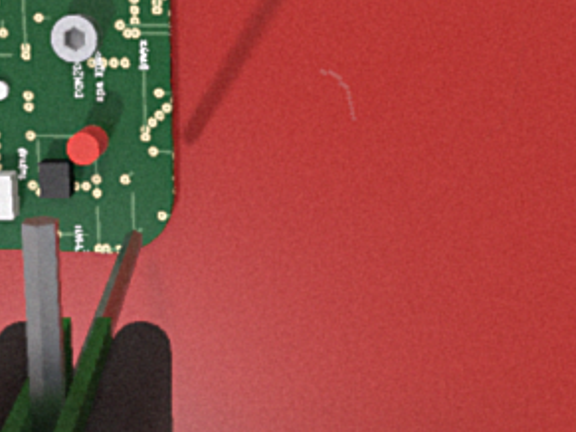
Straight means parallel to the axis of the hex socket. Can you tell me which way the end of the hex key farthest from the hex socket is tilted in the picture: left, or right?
Right
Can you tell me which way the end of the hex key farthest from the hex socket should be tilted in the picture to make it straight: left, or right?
Left
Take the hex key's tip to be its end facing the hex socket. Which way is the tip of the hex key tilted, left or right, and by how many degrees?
Left, 5.5 degrees
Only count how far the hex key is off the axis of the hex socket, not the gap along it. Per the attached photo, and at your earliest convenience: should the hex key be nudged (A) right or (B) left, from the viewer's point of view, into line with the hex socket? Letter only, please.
B
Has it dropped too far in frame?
Yes
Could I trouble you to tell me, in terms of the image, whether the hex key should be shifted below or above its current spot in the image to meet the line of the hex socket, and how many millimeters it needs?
Above, 32 mm
